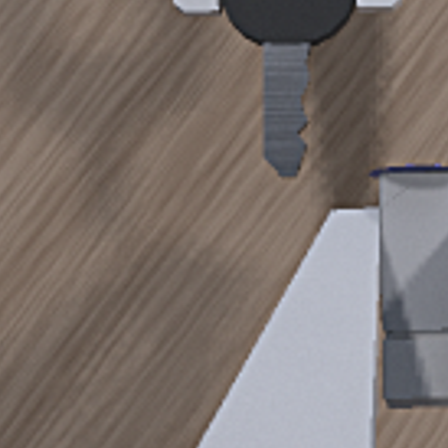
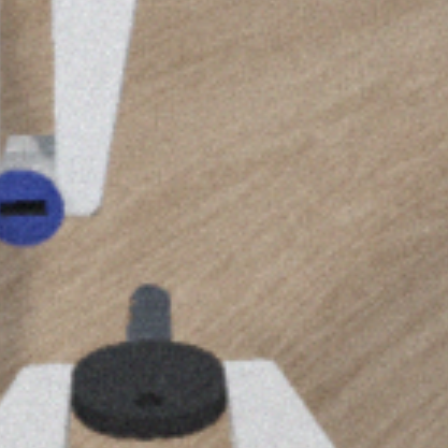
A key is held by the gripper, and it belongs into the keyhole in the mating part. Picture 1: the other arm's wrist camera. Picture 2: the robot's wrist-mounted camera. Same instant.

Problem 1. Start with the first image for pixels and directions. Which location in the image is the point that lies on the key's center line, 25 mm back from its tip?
(288, 18)

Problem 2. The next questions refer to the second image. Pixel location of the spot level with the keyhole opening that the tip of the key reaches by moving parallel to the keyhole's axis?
(146, 285)

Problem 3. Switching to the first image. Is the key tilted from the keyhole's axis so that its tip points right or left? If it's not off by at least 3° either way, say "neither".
neither

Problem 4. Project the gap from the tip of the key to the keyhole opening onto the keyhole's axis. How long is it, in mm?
2.1 mm

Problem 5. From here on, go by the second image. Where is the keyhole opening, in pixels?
(22, 208)

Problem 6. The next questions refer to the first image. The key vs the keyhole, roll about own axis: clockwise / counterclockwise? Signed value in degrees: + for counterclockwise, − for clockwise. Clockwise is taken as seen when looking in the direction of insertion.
-1

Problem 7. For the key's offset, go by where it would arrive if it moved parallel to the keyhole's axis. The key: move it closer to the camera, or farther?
Closer

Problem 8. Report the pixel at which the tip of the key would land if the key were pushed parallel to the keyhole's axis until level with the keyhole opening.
(289, 191)

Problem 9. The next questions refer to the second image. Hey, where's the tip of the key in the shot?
(146, 291)

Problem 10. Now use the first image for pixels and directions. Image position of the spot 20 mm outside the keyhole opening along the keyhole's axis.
(413, 34)

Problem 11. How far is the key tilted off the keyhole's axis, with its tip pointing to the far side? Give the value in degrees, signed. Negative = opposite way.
0

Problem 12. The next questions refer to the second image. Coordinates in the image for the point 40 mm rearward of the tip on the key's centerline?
(149, 420)

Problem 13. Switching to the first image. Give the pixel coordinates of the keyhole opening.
(416, 173)

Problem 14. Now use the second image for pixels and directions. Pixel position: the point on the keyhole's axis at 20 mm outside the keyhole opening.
(10, 258)

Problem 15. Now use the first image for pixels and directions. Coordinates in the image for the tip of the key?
(289, 177)
